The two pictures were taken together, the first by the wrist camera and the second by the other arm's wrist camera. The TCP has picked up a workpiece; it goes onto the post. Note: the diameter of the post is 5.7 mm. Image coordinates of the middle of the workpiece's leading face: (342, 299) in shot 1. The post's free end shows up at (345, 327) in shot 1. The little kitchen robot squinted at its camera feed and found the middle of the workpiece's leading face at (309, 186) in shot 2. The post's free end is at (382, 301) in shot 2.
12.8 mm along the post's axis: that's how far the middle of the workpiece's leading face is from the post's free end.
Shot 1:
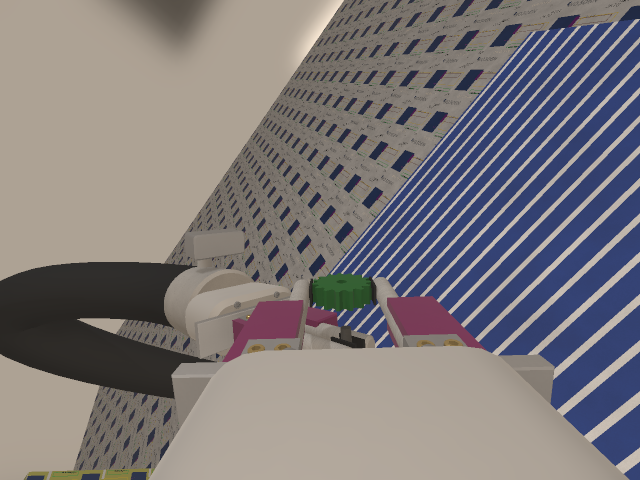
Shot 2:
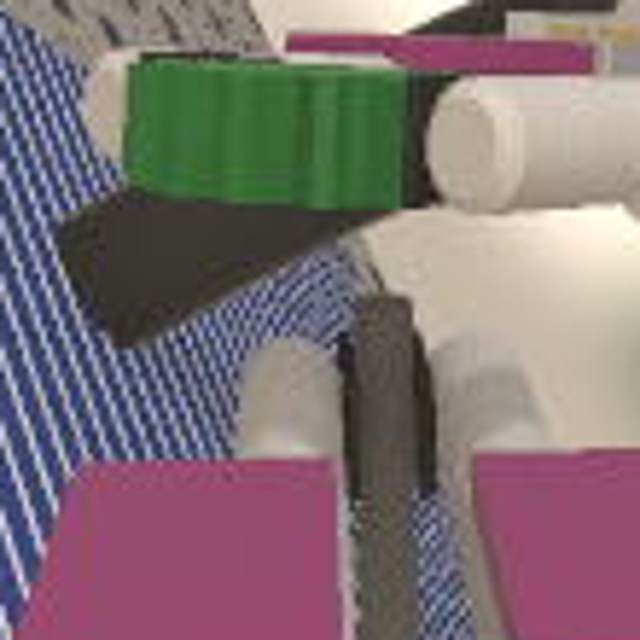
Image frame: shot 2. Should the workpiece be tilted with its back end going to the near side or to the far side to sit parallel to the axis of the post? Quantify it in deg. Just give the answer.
near side, 7 deg

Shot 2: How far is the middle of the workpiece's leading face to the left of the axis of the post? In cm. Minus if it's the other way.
0.64

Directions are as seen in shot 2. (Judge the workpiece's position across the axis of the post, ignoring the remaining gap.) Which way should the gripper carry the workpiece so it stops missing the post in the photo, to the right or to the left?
It should carry it to the right.

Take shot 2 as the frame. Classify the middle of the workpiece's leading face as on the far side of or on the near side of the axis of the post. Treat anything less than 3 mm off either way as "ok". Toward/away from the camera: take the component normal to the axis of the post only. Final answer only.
near side

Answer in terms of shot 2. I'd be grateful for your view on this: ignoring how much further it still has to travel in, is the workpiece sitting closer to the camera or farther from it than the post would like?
closer

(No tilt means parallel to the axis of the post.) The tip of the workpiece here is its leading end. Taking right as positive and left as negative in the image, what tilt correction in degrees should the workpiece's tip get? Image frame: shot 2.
4°
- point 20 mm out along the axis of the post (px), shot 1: (342, 290)
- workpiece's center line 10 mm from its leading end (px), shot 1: (341, 282)
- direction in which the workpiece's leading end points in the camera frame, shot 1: [0.04, 0.98, 0.17]
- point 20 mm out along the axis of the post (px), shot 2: (378, 90)
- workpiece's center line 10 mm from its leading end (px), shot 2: (314, 73)
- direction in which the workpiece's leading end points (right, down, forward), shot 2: [-0.04, 1.00, 0.06]
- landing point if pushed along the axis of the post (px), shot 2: (313, 325)
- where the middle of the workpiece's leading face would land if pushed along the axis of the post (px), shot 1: (343, 321)
